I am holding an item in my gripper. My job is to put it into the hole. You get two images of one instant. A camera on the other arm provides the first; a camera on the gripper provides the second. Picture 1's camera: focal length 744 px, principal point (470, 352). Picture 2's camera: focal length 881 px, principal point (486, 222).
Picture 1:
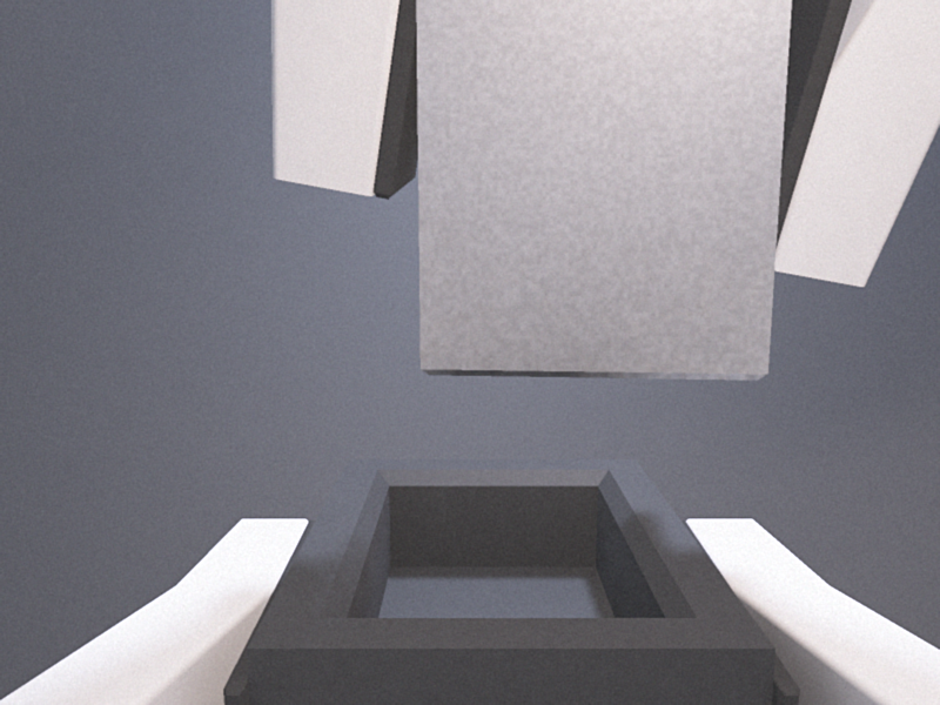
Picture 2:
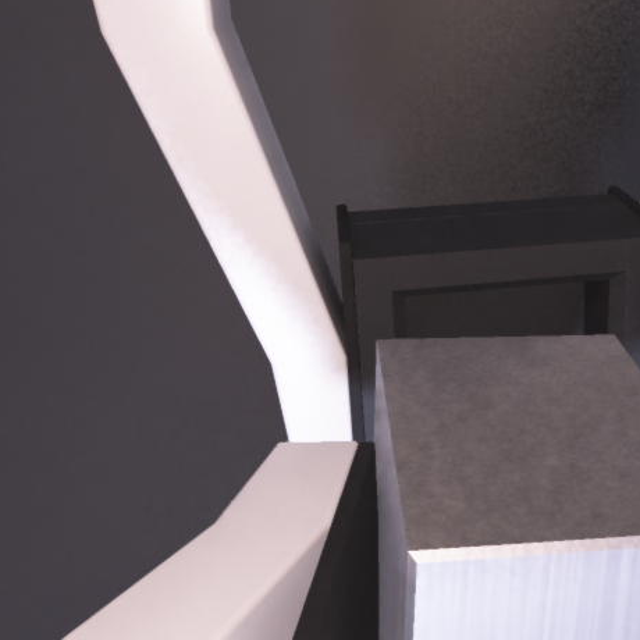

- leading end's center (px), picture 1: (576, 346)
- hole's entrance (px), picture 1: (498, 525)
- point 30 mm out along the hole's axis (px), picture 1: (500, 289)
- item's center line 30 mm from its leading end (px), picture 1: (583, 69)
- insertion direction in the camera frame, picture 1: [0.00, 0.99, 0.16]
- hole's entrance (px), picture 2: (512, 414)
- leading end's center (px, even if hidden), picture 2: (487, 472)
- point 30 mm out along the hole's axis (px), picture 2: (561, 533)
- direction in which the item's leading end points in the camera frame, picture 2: [-0.18, -0.31, 0.93]
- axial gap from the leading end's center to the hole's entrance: 24.0 mm
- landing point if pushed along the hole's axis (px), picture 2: (459, 384)
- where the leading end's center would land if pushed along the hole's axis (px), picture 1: (572, 546)
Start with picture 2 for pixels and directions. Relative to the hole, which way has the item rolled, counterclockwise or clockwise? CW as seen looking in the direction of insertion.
clockwise
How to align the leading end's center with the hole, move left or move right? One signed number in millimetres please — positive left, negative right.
-6.3
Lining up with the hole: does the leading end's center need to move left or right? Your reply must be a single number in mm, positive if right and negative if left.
6.3
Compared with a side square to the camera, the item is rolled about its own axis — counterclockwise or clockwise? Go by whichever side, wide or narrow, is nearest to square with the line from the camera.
clockwise
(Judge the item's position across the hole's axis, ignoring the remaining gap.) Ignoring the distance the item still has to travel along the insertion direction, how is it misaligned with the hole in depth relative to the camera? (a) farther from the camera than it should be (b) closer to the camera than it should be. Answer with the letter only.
b
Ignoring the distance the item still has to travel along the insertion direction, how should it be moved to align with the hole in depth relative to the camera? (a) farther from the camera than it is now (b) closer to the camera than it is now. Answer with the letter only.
a
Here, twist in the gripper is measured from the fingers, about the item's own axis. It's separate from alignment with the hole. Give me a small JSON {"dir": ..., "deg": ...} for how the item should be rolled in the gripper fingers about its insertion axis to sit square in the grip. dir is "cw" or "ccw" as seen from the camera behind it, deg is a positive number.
{"dir": "ccw", "deg": 5}
